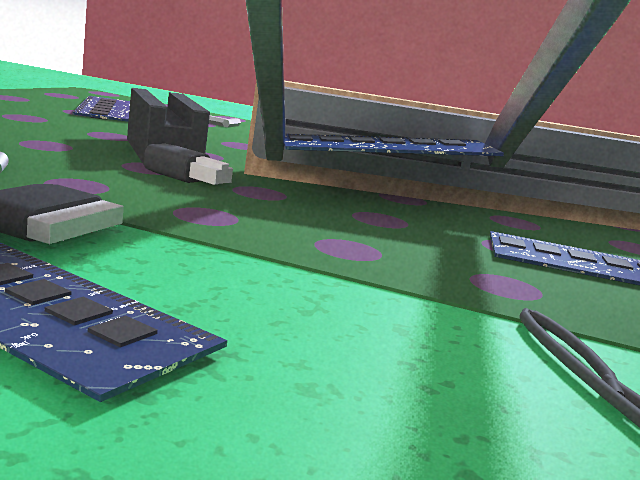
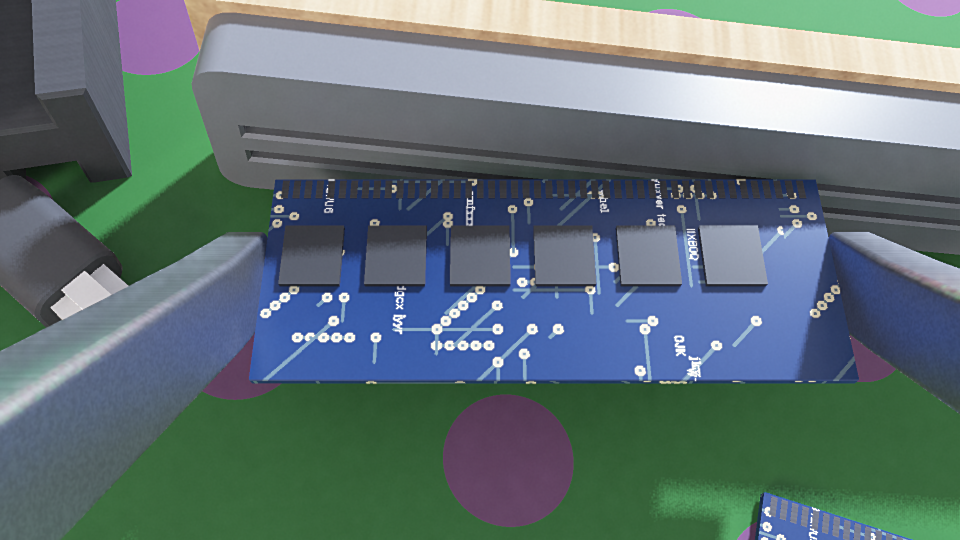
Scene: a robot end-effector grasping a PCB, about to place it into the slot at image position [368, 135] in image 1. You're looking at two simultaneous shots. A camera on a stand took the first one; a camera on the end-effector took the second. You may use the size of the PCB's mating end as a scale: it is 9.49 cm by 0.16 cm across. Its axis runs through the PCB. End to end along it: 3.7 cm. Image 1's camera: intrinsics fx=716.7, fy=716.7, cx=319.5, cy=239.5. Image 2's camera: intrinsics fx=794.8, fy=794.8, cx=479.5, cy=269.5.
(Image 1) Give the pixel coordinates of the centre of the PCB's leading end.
(380, 138)
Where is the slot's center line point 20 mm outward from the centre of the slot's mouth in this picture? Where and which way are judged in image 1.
(374, 141)
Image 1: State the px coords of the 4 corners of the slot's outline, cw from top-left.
(273, 118), (461, 146), (460, 151), (272, 123)
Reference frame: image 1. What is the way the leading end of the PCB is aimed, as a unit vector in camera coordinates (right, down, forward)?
[-0.11, -0.28, 0.95]
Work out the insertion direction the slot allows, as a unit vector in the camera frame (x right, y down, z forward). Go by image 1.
[-0.07, -0.28, 0.96]
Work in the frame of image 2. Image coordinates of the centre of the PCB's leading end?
(545, 181)
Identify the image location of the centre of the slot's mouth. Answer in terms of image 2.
(516, 159)
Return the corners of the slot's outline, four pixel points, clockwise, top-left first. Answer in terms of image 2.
(252, 128), (769, 180), (763, 187), (254, 136)
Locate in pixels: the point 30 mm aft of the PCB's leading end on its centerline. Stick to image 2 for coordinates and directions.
(551, 340)
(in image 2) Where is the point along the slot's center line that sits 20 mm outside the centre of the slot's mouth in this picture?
(513, 259)
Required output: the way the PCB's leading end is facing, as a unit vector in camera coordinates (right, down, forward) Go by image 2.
[0.00, -0.90, 0.44]
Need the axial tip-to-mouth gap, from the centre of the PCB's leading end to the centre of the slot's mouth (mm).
4 mm
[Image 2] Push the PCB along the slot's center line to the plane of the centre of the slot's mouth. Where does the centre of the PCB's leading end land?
(545, 162)
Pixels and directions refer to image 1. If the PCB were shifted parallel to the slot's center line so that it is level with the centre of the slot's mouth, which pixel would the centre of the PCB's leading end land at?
(379, 137)
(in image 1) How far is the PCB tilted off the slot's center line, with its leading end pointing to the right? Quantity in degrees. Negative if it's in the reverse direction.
-2.6
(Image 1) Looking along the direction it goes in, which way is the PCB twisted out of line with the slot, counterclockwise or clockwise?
It's twisted 6.2° counterclockwise out of line.
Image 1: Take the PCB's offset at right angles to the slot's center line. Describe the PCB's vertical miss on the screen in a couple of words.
Too far down
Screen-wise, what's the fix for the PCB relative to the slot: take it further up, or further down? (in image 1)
Take it further up on the screen.
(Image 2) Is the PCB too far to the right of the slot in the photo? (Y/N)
Y
